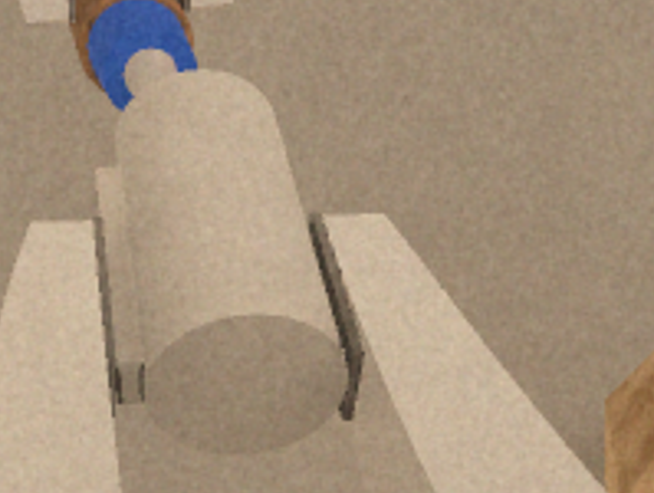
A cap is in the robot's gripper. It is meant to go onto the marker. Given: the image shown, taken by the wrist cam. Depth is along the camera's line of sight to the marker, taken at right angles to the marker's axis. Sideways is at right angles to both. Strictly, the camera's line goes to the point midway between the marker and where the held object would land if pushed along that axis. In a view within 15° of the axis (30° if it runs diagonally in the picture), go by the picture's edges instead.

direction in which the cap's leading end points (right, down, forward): [-0.03, -0.57, 0.82]
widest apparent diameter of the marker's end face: 34 px
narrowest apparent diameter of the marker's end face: 32 px

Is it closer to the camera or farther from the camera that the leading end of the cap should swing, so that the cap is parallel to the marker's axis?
farther

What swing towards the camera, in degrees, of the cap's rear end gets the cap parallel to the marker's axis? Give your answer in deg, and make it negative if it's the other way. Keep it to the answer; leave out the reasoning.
16

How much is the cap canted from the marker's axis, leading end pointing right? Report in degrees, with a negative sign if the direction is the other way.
10

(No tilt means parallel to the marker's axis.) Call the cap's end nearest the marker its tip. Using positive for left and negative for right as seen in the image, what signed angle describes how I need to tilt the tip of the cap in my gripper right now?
10°
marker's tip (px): (161, 96)
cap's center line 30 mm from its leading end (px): (238, 349)
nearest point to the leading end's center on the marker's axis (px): (176, 127)

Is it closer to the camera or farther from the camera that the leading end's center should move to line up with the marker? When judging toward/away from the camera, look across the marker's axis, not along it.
closer

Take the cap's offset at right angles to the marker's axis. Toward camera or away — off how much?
1.7 mm away from the camera.
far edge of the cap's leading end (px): (227, 189)
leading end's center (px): (195, 134)
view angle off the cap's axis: 38 degrees
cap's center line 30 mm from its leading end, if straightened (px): (256, 249)
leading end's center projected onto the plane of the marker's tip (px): (178, 102)

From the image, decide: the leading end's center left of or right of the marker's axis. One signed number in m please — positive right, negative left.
0.0014
